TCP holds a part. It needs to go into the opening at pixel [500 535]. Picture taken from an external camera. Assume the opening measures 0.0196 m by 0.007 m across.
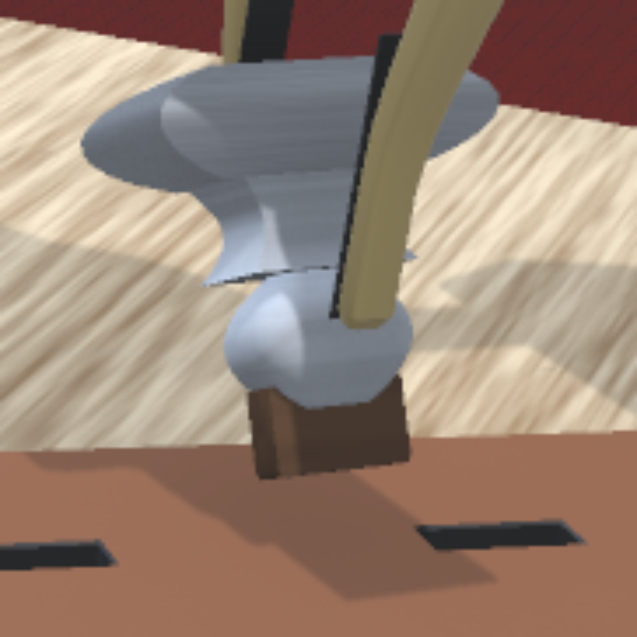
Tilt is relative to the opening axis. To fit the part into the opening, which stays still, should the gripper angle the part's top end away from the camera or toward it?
Angle the top end 21.2 degrees toward the camera.
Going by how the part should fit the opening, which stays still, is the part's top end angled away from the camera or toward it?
The top end is angled 21.2 degrees away from the camera.
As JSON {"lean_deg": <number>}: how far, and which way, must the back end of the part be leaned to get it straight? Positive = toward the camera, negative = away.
{"lean_deg": 21.2}
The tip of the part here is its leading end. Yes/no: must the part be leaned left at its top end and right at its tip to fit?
no
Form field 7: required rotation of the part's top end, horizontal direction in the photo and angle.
Right, 14.2°
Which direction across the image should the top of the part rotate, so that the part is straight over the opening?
Right
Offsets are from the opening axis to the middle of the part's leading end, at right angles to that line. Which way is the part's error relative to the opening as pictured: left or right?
Left
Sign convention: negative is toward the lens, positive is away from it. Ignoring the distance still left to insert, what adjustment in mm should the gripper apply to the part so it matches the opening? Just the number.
10
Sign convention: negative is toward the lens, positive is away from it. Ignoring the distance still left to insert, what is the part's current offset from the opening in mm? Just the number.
-10
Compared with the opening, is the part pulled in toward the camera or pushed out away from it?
Pulled in
